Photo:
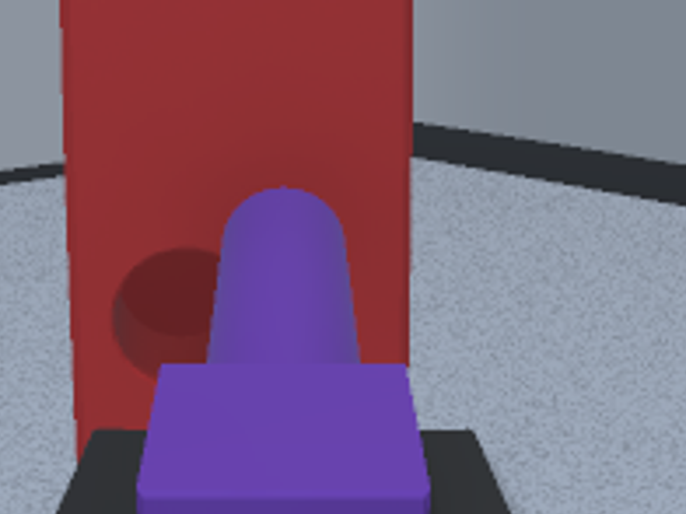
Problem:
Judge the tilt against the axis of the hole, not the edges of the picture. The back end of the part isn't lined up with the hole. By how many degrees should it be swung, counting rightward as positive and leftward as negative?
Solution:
+5°
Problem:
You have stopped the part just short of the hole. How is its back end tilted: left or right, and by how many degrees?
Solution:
Left, 5°
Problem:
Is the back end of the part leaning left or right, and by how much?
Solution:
Left, 5°
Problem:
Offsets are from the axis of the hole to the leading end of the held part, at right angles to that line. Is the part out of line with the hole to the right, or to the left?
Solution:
right
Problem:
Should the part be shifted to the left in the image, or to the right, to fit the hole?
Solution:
It should be shifted to the left.
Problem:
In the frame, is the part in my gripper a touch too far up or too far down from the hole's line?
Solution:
up
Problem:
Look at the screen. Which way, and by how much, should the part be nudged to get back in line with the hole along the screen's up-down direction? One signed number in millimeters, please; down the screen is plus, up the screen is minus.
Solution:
+10.5 mm
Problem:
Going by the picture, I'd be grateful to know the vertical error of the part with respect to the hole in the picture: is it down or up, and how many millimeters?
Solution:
Up, 10.5 mm
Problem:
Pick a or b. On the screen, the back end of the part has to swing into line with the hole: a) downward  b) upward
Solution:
b
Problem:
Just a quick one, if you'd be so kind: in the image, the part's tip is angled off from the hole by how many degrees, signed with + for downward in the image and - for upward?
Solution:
-5°
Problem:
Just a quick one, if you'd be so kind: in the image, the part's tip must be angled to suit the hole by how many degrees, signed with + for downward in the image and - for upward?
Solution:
+5°
